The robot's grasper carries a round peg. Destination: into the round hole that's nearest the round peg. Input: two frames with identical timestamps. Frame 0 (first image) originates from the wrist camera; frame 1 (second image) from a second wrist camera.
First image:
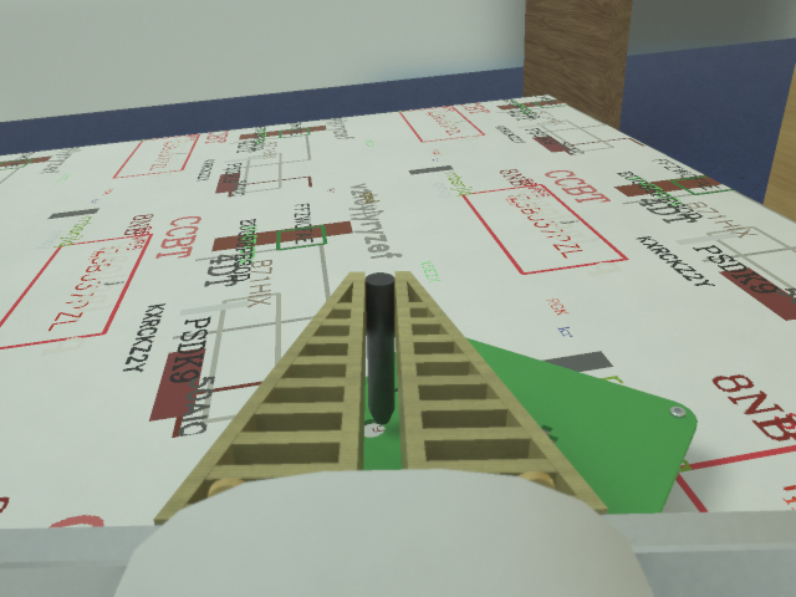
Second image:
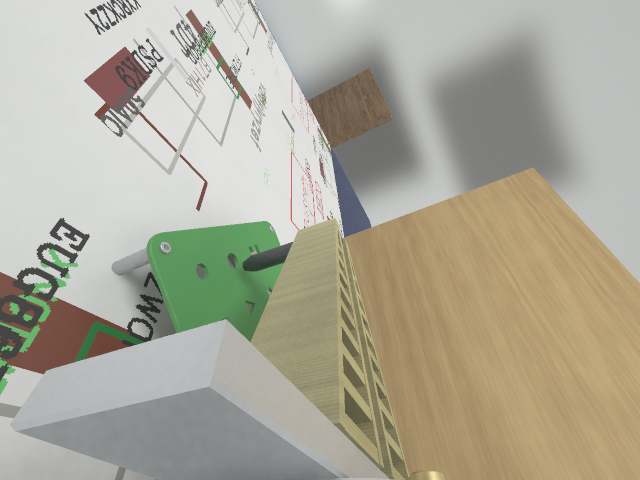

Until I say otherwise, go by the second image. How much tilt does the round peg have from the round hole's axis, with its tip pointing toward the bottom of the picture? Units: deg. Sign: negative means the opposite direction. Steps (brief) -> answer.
Tip at (244, 266)
10 mm back along its center line: (265, 259)
If it were straight, that would be at (264, 258)
The difference has a component of 1.1 px toward the bottom of the picture
At about 2.4 px/mm, that's 1.1 / 2.4 = 0.5 mm
Its rear end leans asin(0.5 / 10) = 3° that way, so its tip points toward the top of the picture
Answer: -3

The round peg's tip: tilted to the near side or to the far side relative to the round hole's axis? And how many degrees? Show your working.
Tip at (244, 266)
10 mm back along its center line: (265, 259)
If it were straight, that would be at (264, 258)
The difference has a component of 0.7 px to the far side
At about 1.12 px/mm, that's 0.7 / 1.12 = 0.6 mm
Its rear end leans asin(0.6 / 10) = 3° that way, so its tip points to the near side
Answer: 3° to the near side

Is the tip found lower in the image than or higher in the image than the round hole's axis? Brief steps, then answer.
Tip at (244, 266), round hole at (233, 261)
Gap along the axis ≈ 4.3 mm
Pushed straight in, it lands at (236, 269)
Its miss has a component of 8.8 px toward the bottom of the picture
Scale that way ≈ 2.33 px/mm
Offset = 8.8 / 2.33 = 3.8 mm
Answer: lower
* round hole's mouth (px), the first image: (371, 427)
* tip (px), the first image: (381, 420)
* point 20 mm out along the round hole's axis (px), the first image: (364, 369)
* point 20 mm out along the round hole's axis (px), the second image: (273, 245)
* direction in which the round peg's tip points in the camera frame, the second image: [-0.93, 0.30, 0.23]
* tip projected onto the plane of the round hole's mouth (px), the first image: (383, 432)

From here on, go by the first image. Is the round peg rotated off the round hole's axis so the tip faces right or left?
left

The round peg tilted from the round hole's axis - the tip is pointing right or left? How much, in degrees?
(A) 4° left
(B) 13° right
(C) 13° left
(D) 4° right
A

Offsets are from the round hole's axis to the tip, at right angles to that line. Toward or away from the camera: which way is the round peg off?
Toward the camera
